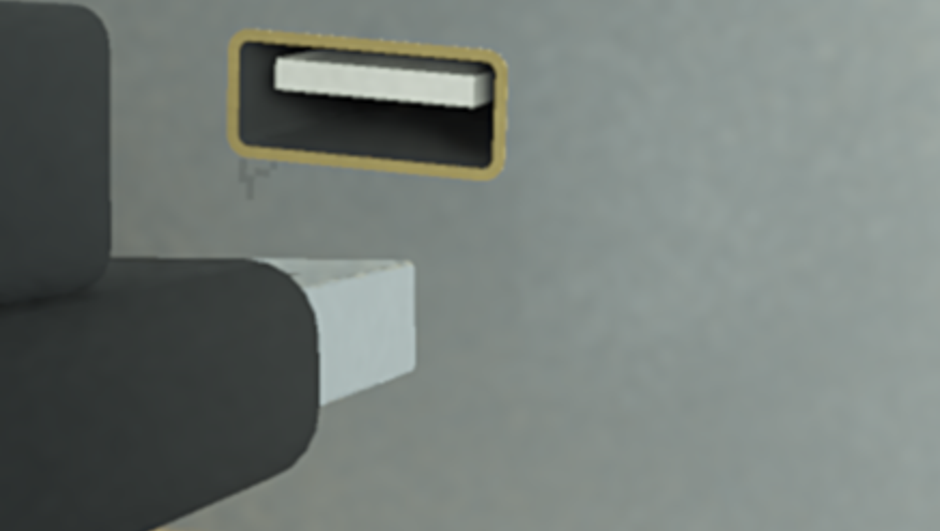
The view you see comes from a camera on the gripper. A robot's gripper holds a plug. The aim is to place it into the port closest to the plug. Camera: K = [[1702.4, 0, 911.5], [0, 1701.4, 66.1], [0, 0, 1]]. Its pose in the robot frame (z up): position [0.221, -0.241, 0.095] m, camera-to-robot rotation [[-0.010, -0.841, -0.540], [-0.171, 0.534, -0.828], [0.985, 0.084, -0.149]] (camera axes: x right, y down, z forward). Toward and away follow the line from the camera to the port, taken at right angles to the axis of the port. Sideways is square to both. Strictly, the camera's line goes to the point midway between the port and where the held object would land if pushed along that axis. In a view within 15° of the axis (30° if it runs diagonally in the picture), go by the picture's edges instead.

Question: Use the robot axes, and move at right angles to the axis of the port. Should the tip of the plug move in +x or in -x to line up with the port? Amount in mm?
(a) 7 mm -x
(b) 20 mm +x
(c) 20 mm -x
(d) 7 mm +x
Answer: d
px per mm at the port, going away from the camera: 20.4
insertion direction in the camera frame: [0.16, -0.11, 0.98]
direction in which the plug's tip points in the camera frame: [0.17, 0.00, 0.99]
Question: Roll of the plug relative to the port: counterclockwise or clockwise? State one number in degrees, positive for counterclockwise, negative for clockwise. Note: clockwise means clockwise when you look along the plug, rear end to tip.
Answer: 5
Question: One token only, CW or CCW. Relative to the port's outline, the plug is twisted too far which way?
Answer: CCW
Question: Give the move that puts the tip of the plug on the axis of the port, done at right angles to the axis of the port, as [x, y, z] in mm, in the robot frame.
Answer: [6.8, -3.3, -0.7]
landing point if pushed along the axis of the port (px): (375, 266)
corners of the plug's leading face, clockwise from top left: (147, 256), (416, 260), (417, 371), (148, 364)
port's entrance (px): (365, 104)
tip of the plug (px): (280, 313)
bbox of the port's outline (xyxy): [237, 39, 497, 170]
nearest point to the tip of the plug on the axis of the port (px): (268, 132)
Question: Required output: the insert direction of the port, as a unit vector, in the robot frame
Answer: [-0.44, -0.90, 0.00]
